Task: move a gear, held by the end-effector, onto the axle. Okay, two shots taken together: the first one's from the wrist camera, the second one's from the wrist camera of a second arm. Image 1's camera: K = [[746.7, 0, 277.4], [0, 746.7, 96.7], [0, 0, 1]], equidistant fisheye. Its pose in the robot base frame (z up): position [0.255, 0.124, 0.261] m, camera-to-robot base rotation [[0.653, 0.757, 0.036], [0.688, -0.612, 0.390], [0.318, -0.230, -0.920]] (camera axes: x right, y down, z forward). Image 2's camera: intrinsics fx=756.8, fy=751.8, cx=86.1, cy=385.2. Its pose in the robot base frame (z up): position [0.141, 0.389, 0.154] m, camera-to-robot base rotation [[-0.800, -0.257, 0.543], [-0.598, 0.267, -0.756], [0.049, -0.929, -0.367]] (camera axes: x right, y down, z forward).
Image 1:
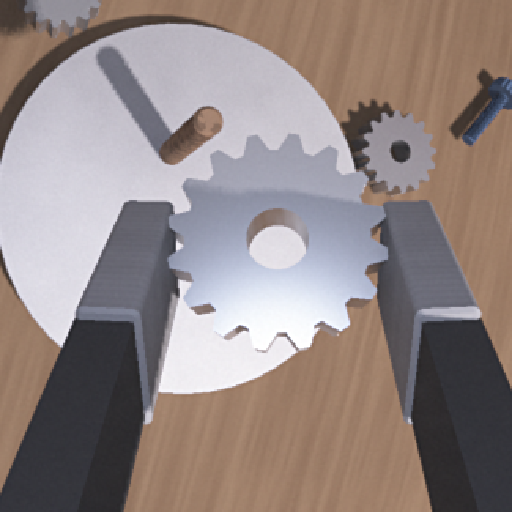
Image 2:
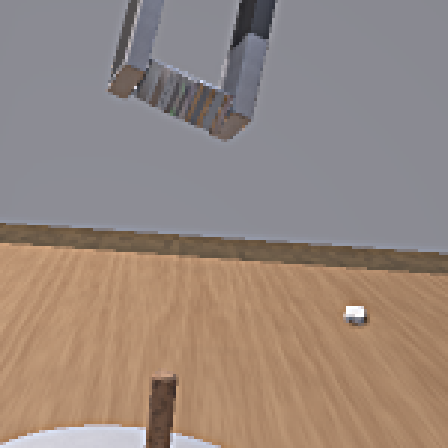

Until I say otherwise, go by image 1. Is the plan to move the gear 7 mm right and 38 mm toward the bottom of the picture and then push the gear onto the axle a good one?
No. That move goes the wrong way. Swing the gear's back end 18 degrees right and 8 degrees toward the bottom of the picture, pivoting on its leading end. Move the gear 7 mm right and 38 mm toward the top of the picture. Then guide it straight on.
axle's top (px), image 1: (209, 120)
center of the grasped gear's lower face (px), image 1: (277, 253)
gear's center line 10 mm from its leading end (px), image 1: (277, 241)
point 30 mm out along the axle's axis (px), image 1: (239, 94)
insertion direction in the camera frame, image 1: [-0.32, 0.23, 0.92]
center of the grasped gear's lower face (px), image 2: (175, 113)
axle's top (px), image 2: (164, 373)
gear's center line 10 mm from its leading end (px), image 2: (188, 84)
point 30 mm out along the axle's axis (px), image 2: (173, 283)
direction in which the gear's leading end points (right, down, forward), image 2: [-0.38, 0.83, 0.42]
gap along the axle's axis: 79 mm
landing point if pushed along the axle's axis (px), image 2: (156, 336)
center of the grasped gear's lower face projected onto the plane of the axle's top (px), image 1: (180, 262)
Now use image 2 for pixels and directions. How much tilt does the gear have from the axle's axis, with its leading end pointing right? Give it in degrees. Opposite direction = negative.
-20
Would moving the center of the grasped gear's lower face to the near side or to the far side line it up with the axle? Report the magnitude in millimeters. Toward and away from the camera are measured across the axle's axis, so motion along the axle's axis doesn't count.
near side, 39 mm
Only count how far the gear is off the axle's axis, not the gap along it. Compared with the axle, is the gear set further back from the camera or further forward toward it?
Further back
